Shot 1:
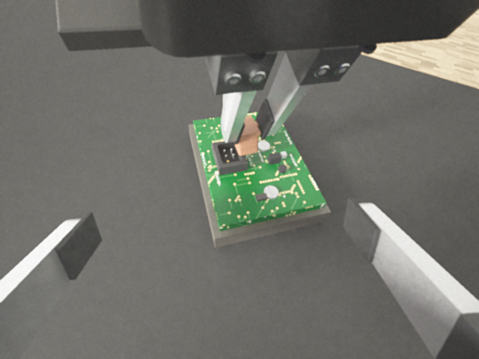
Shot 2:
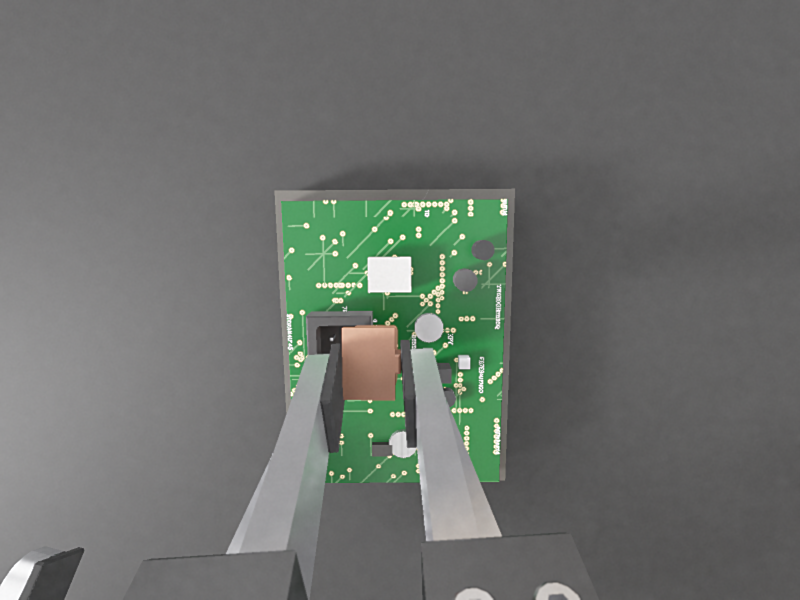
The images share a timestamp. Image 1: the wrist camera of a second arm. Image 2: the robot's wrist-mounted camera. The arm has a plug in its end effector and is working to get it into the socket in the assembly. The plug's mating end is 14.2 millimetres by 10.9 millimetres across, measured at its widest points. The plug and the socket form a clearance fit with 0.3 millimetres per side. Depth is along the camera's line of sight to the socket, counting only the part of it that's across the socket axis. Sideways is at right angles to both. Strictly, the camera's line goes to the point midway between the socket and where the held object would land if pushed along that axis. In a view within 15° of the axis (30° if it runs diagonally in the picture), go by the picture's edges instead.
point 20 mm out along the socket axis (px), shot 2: [325, 381]
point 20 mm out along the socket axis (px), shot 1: [230, 125]
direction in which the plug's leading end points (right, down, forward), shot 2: [0.05, -0.03, 1.00]
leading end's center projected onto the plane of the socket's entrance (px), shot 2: [376, 351]
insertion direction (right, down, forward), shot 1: [-0.06, 0.59, 0.80]
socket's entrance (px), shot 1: [229, 152]
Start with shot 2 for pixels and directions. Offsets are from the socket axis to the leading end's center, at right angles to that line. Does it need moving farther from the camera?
Yes.
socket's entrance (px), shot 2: [339, 353]
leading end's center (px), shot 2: [375, 353]
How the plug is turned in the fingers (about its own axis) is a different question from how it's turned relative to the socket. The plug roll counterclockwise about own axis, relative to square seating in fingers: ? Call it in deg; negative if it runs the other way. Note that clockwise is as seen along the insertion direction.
-2.8
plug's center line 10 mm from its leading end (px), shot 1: [245, 132]
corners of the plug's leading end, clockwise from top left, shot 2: [354, 325], [397, 325], [397, 381], [354, 381]
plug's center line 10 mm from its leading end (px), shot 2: [371, 360]
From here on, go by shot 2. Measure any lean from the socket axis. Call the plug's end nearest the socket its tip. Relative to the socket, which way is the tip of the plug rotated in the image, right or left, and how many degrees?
Right, 5.1 degrees
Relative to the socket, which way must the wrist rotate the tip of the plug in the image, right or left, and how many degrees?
Left, 5.1 degrees
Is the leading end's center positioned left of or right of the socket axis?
right
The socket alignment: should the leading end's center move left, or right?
left
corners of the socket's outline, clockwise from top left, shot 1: [216, 144], [235, 141], [242, 160], [222, 163]
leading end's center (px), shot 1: [245, 146]
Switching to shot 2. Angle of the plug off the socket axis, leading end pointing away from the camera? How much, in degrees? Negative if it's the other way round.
5.5
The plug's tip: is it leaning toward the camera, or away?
away
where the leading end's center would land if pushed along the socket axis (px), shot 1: [245, 148]
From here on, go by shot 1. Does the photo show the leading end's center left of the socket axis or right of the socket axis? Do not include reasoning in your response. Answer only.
right
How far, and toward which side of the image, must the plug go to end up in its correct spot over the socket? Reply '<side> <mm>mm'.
left 8.8mm
